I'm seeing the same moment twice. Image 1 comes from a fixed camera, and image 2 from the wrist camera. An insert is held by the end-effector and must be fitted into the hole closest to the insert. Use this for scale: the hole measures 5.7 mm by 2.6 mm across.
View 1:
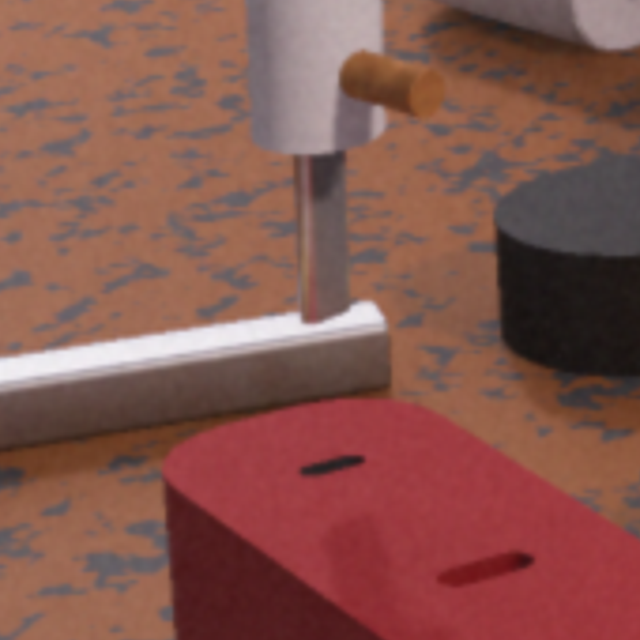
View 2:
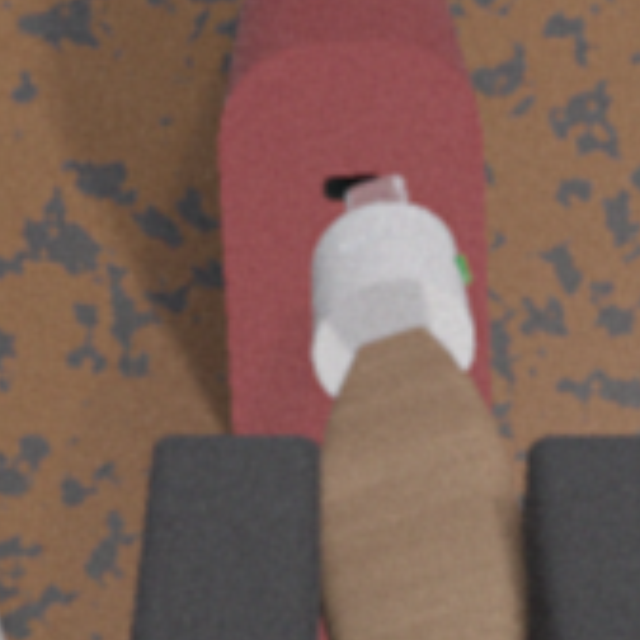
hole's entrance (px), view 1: [332, 465]
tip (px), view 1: [325, 316]
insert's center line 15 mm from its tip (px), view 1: [318, 142]
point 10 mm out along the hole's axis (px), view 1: [324, 350]
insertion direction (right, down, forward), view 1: [0.02, 0.97, 0.24]
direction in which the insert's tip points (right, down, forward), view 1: [-0.01, 0.97, 0.26]
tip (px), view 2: [375, 191]
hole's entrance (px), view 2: [352, 188]
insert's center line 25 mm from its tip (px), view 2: [390, 314]
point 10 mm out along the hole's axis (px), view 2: [354, 225]
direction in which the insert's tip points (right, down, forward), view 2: [-0.05, -0.20, 0.98]
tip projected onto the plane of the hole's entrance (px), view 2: [371, 151]
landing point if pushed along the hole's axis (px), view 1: [334, 447]
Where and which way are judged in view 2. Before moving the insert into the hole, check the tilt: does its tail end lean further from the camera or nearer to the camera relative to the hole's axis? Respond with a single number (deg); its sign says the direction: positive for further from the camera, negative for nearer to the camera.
+2
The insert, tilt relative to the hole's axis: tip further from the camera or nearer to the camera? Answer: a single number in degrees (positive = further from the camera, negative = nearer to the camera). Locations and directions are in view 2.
-2
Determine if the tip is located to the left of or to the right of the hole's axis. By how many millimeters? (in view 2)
2.0 mm right
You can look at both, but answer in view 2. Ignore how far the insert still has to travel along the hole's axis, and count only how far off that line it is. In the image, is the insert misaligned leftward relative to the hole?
No
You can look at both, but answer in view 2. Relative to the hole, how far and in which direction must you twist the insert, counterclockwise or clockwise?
Twist it 17° clockwise.
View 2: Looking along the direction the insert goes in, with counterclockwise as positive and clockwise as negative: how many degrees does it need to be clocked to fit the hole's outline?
-17°
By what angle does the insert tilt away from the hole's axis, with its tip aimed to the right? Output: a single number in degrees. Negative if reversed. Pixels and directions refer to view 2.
-1
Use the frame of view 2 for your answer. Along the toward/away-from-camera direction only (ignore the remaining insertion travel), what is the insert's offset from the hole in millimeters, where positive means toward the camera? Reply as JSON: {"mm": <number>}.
{"mm": 3.3}
